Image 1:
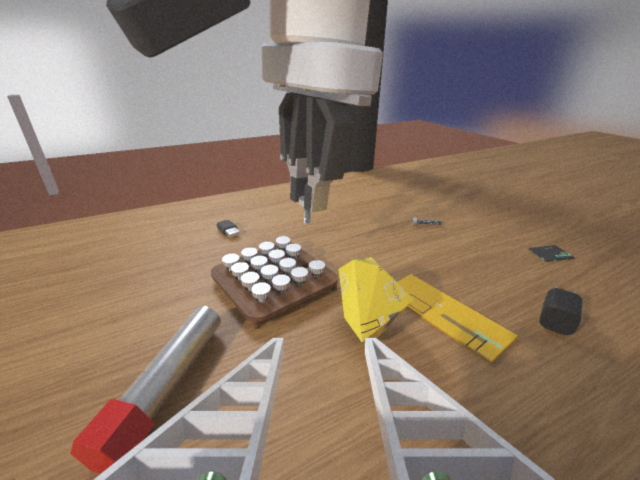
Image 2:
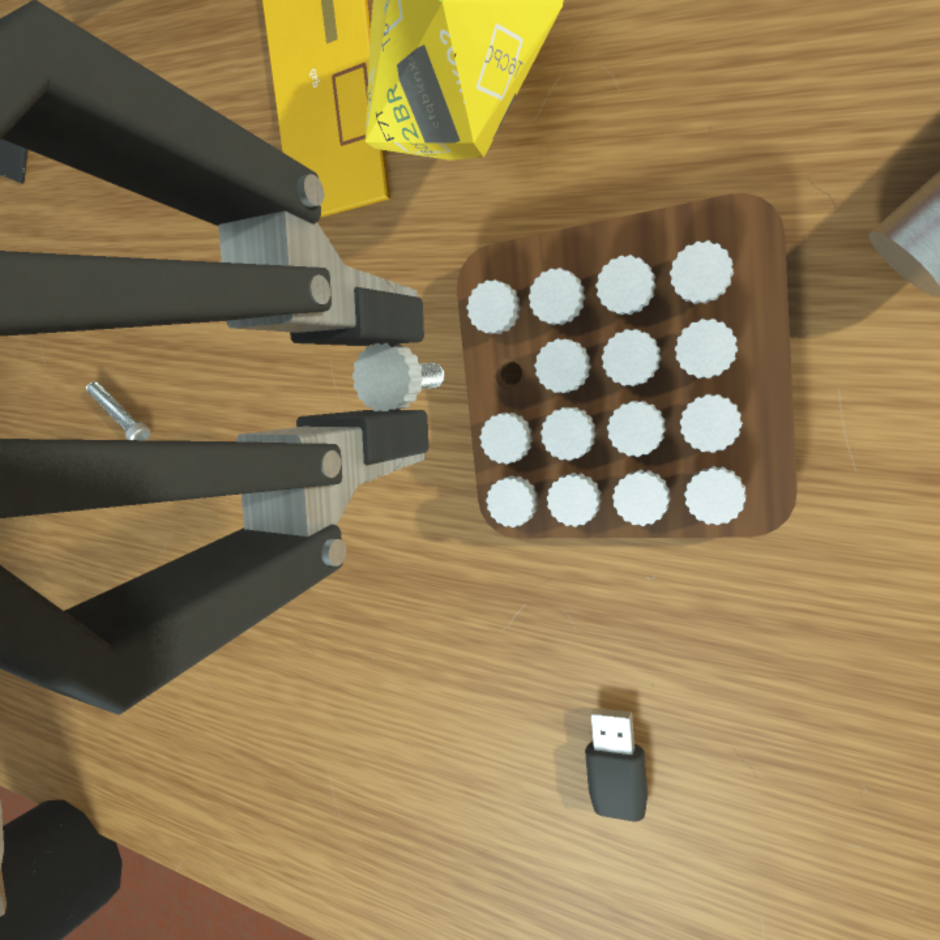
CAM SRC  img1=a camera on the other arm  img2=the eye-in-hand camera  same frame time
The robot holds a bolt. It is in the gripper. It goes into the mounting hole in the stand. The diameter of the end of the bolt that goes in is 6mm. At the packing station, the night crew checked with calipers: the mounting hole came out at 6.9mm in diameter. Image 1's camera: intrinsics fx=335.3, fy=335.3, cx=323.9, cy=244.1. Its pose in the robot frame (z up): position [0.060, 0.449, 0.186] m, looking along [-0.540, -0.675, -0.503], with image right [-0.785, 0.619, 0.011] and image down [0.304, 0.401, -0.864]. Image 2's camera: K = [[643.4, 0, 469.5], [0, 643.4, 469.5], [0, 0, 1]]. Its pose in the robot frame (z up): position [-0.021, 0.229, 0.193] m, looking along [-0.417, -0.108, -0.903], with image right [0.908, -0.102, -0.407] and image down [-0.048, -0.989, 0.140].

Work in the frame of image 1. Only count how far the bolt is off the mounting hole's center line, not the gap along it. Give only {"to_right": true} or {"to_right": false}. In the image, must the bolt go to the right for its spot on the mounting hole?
{"to_right": false}
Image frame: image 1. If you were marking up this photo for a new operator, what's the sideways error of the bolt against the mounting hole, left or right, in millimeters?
Right, 2.7 mm
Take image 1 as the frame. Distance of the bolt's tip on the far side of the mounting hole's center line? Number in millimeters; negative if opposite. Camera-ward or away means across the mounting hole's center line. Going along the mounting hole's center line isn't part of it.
1.8
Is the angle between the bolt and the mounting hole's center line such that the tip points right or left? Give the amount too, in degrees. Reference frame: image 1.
Left, 1°
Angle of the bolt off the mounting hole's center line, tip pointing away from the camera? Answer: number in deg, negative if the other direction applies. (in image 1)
-1
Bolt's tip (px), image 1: [307, 222]
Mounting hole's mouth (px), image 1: [305, 265]
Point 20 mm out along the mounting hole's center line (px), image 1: [304, 246]
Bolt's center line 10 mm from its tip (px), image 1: [307, 212]
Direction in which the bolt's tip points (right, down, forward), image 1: [-0.03, 0.88, 0.48]
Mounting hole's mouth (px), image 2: [509, 373]
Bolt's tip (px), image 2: [433, 375]
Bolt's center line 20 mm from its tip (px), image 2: [387, 377]
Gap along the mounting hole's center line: 43.0 mm
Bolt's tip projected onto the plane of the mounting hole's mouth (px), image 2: [499, 374]
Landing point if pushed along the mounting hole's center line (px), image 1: [307, 264]
